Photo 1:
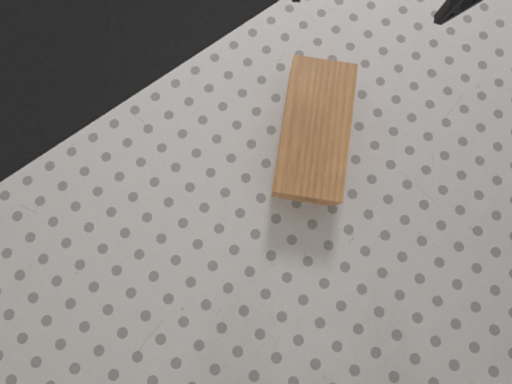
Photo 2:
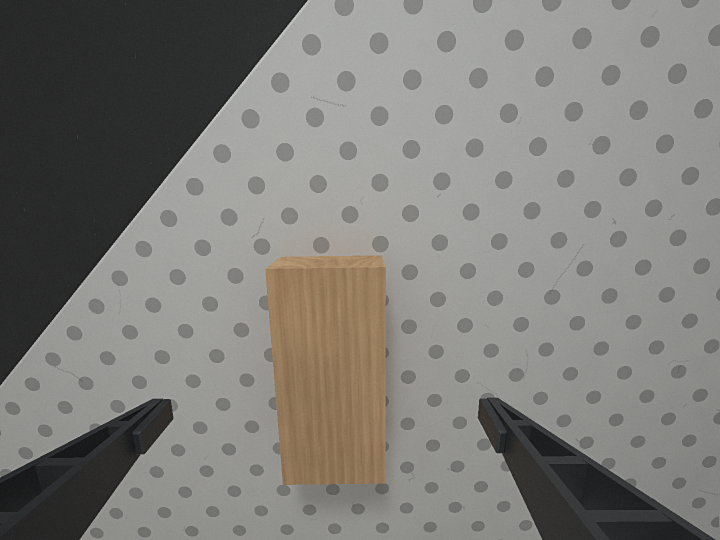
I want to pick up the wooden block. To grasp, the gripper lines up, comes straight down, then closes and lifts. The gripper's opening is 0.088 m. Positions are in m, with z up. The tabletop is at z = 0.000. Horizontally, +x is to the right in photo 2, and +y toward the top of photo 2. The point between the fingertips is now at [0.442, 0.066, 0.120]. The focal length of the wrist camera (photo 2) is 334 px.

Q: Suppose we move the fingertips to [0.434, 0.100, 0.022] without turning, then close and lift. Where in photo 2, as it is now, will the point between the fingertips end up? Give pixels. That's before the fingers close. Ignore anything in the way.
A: [326, 242]

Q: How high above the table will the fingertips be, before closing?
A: 0.022 m

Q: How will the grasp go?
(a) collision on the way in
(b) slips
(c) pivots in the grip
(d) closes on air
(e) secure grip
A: d

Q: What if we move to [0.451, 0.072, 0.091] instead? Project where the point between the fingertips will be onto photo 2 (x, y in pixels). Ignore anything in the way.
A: [355, 345]

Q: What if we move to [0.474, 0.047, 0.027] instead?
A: [397, 335]
